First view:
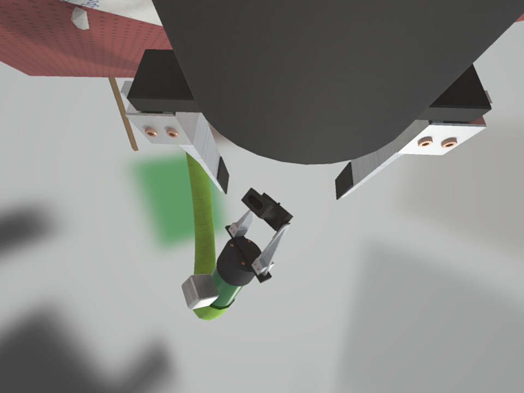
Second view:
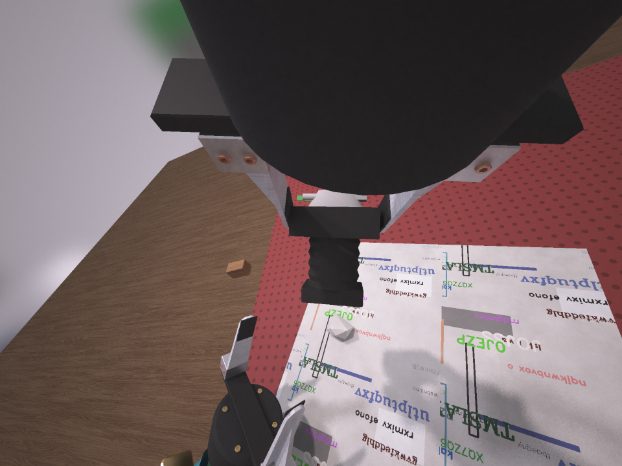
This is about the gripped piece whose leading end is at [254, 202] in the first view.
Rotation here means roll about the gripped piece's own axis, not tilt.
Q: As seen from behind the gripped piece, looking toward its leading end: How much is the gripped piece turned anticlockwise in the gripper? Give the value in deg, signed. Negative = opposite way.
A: -7
